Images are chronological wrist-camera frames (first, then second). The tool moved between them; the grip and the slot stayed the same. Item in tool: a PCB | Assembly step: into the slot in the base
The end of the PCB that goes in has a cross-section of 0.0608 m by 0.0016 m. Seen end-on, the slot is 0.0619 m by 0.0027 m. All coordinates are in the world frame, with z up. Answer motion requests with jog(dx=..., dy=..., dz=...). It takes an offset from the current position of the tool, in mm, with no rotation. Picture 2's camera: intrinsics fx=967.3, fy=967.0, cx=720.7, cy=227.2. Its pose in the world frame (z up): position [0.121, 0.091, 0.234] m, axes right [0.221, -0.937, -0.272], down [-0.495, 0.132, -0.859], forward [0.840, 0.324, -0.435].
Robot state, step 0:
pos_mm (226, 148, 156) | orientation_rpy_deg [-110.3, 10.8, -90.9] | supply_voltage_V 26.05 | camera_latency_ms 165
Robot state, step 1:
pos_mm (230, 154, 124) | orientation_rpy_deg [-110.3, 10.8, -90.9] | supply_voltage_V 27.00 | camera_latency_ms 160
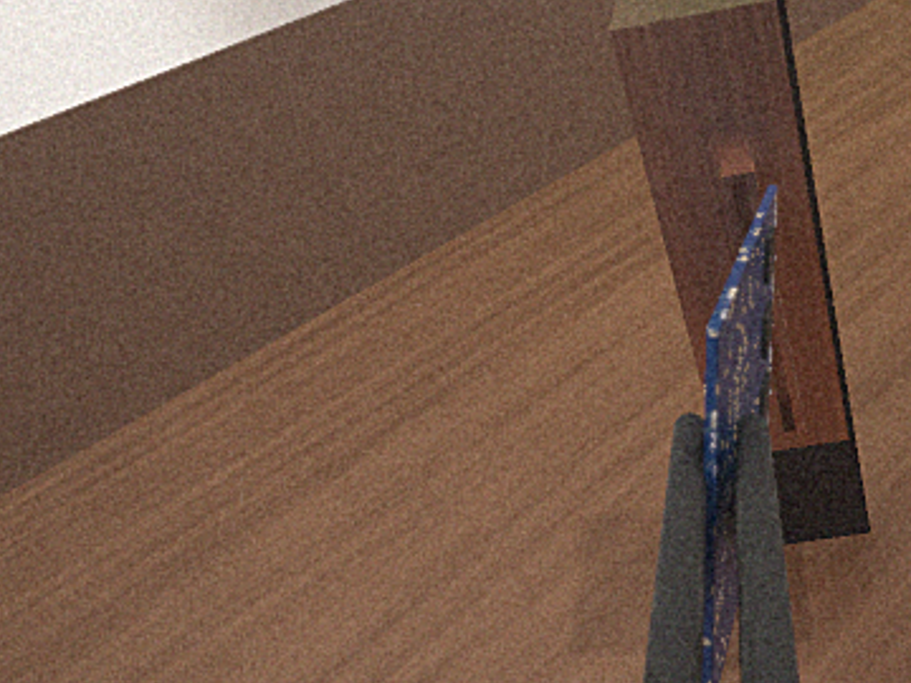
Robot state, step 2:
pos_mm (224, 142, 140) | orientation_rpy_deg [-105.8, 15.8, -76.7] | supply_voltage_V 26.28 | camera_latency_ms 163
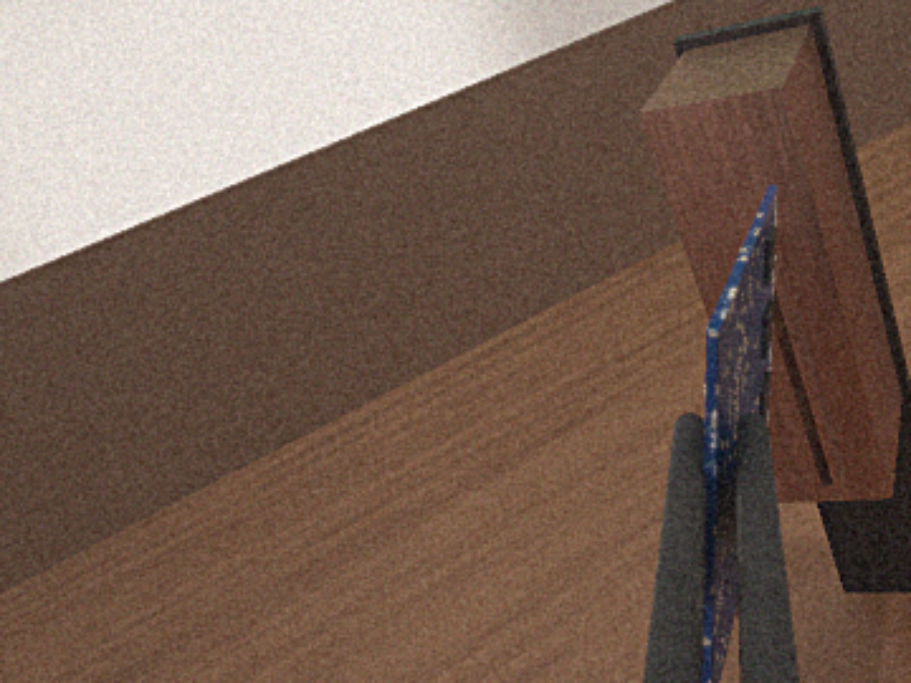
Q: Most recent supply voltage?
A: 26.28 V
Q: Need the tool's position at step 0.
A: (226, 148, 156)
